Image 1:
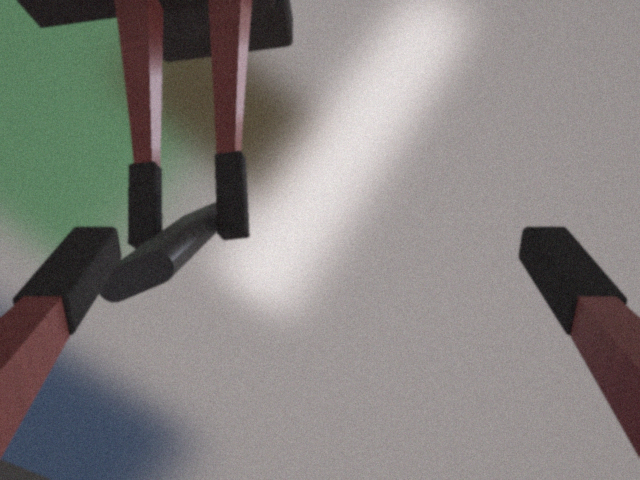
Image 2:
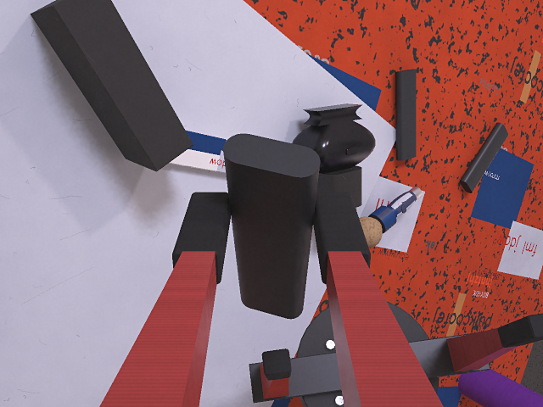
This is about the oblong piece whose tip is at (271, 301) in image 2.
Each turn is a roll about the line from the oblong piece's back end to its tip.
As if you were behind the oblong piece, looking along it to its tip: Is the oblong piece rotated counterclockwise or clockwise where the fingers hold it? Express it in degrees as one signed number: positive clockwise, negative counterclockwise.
17
